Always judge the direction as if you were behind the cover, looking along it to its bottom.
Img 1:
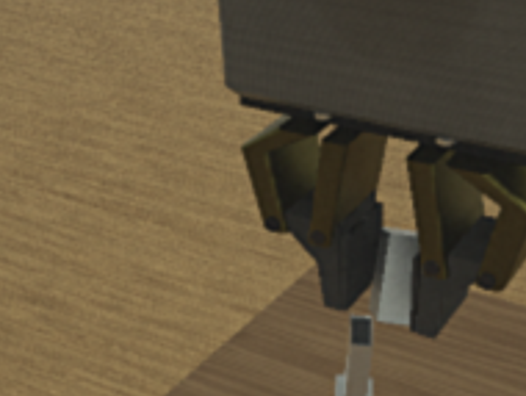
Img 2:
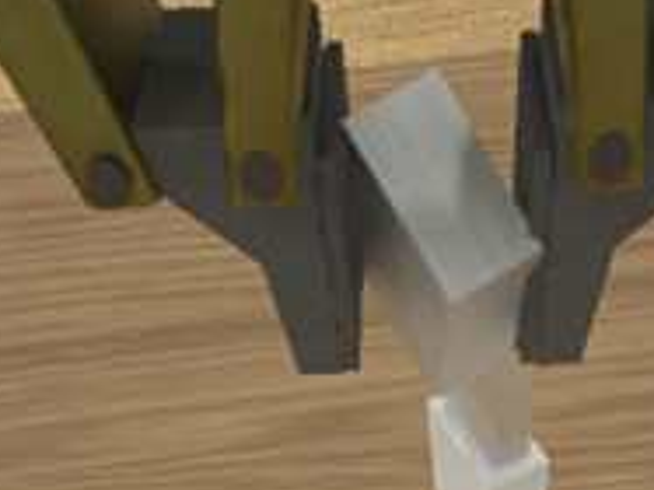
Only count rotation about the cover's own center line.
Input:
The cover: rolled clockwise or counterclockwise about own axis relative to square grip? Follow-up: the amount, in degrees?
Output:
30° counterclockwise
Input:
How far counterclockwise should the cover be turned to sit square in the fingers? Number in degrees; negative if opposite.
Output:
-30
